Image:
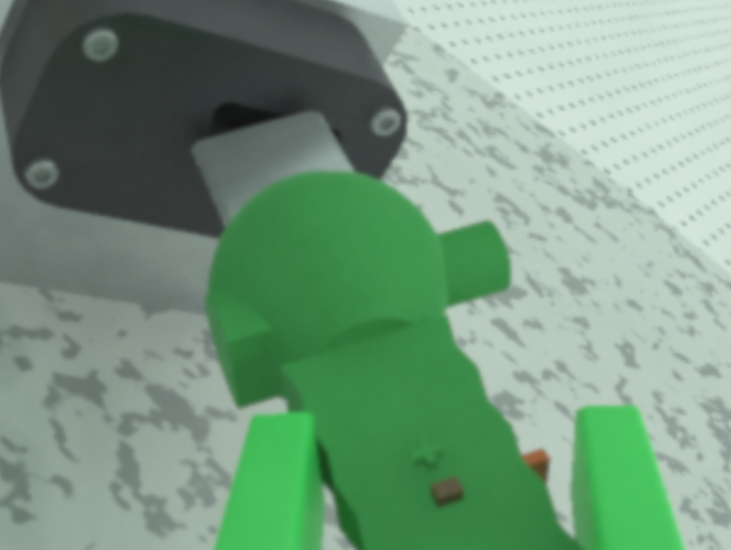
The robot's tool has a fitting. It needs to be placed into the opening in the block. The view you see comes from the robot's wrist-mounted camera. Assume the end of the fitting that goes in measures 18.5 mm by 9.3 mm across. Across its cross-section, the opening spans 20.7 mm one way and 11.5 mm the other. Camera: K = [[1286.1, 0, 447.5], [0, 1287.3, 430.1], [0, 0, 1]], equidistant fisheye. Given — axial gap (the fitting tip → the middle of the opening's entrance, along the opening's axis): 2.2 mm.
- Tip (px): (258, 150)
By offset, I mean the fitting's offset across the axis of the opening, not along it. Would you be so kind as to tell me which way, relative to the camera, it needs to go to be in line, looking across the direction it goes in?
Away from the camera
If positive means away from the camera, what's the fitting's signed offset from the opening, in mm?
-2.1 mm
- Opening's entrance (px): (267, 148)
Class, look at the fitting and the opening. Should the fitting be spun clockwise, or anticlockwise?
clockwise
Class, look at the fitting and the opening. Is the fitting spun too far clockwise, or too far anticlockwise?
anticlockwise
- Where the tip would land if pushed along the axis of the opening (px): (254, 141)
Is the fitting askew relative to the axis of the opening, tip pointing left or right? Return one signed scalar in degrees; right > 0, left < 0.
-2
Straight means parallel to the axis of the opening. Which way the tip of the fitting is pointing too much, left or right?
It points too much to the left.
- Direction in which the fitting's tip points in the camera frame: [-0.39, -0.72, 0.57]
